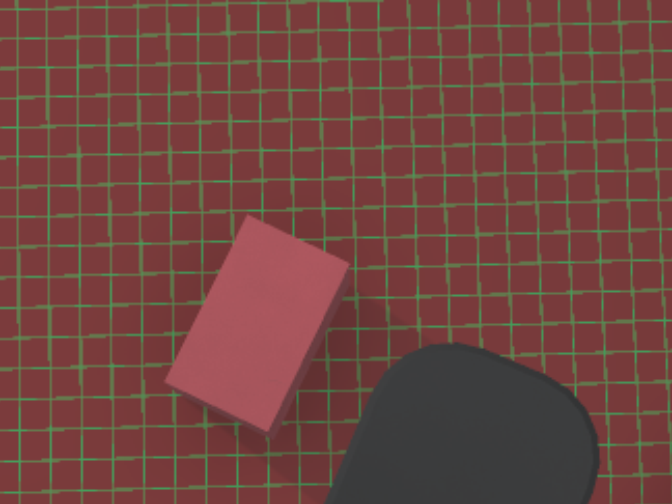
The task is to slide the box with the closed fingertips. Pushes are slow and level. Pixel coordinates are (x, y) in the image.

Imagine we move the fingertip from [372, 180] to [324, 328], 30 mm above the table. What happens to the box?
It slides, and turns clockwise by about 35° (seen from above).
